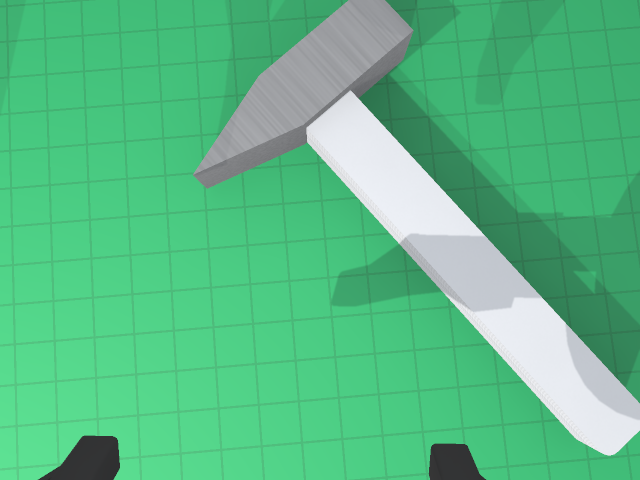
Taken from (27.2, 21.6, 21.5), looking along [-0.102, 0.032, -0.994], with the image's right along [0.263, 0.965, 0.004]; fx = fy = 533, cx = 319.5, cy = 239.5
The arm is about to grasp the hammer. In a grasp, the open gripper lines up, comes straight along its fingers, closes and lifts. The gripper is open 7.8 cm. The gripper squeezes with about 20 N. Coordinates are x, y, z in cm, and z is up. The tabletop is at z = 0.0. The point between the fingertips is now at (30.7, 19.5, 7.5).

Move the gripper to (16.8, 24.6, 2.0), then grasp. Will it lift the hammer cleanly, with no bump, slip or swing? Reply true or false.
false

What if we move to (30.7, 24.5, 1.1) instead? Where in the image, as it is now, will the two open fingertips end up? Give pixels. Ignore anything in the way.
(313, 366) and (521, 371)

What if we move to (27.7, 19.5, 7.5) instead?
(93, 335) and (396, 342)
